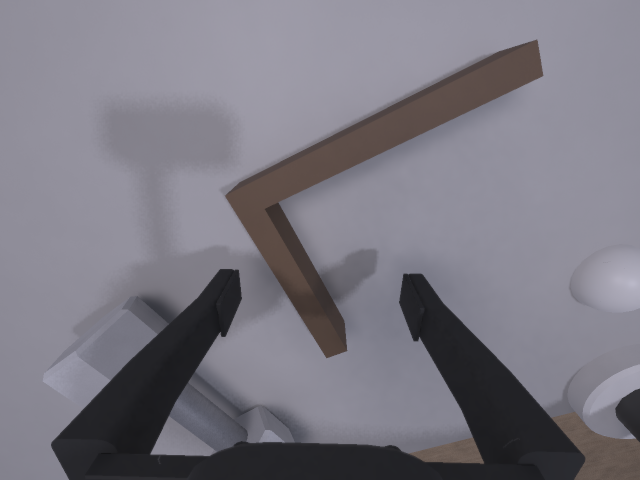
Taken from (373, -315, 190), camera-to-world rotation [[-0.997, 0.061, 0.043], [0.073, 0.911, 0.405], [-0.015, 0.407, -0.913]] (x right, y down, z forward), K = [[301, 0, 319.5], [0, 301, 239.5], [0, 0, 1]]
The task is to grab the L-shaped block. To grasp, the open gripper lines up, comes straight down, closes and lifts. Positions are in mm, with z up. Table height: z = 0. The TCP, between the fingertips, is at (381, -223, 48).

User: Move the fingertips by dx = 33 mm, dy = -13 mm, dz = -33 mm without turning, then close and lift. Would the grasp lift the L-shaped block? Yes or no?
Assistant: Yes

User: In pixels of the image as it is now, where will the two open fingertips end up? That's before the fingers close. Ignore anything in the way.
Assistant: (199, 241) and (337, 244)

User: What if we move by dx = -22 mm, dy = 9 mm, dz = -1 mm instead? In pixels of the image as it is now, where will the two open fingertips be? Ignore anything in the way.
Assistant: (282, 294) and (439, 298)

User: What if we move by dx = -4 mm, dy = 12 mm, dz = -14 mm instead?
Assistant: (256, 288) and (402, 291)

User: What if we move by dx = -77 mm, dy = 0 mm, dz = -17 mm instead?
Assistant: (374, 262) and (524, 265)

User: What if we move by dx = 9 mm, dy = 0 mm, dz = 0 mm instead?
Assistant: (225, 285) and (385, 289)

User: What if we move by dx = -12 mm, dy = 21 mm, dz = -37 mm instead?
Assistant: (276, 279) and (404, 282)

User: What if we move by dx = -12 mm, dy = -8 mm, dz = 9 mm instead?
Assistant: (256, 279) and (429, 283)

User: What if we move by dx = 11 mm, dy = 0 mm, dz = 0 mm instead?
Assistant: (221, 285) and (381, 289)
